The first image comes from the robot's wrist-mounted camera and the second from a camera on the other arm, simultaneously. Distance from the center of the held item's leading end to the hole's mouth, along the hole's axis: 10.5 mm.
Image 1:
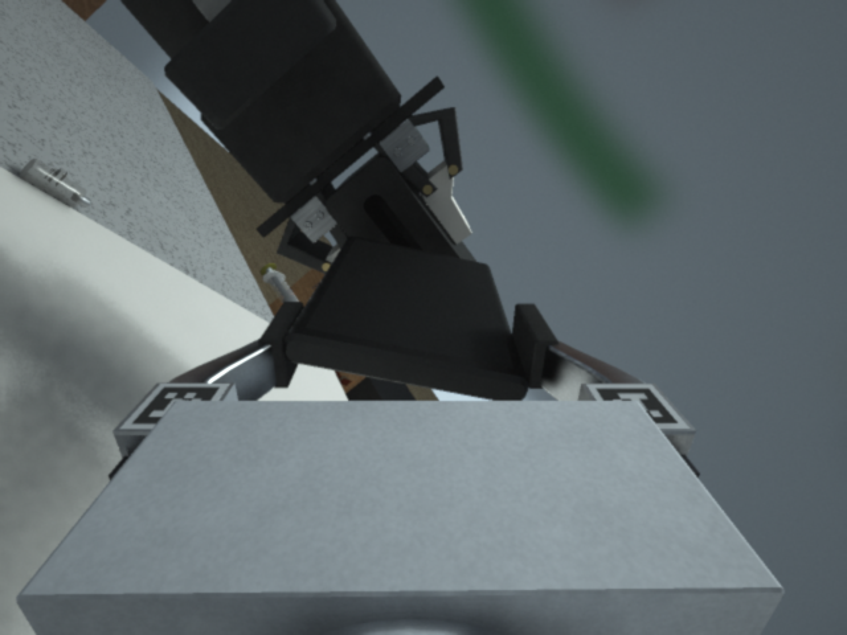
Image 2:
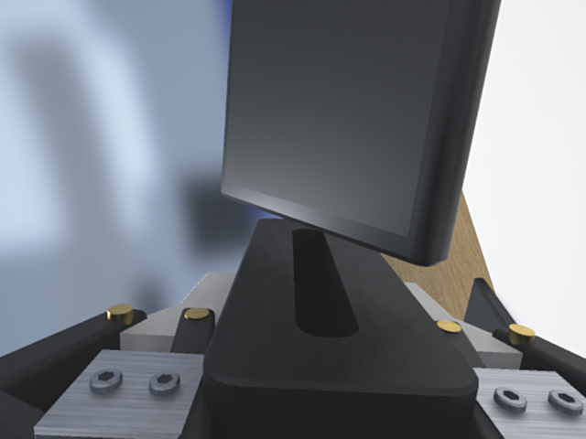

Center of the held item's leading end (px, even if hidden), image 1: [418, 258]
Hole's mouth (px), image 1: [413, 255]
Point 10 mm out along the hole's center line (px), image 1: [413, 261]
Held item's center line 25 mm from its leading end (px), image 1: [416, 277]
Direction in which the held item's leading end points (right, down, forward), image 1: [0.03, -0.44, 0.90]
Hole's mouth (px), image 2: [314, 262]
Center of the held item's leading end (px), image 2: [306, 221]
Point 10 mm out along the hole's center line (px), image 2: [317, 224]
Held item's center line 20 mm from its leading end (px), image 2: [315, 138]
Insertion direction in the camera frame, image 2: [-0.06, 0.98, 0.21]
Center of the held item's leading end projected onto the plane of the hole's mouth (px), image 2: [303, 261]
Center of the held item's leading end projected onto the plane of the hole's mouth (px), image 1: [418, 251]

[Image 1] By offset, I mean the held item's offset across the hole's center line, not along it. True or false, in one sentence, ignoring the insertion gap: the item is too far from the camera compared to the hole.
False, it is not too far from the camera.

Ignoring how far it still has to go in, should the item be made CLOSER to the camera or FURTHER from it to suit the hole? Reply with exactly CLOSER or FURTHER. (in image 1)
FURTHER

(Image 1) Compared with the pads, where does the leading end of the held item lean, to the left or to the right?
Right

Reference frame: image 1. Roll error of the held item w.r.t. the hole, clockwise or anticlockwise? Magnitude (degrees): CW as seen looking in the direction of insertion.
41° anticlockwise

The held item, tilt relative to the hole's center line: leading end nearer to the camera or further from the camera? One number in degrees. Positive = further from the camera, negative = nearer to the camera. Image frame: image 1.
-1

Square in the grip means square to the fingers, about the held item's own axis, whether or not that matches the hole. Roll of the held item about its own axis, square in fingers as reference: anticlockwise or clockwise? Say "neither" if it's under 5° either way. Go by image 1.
Clockwise

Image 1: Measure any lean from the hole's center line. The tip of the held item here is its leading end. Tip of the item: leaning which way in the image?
Right

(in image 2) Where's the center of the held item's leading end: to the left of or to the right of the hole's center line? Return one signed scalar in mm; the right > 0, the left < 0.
-2.8
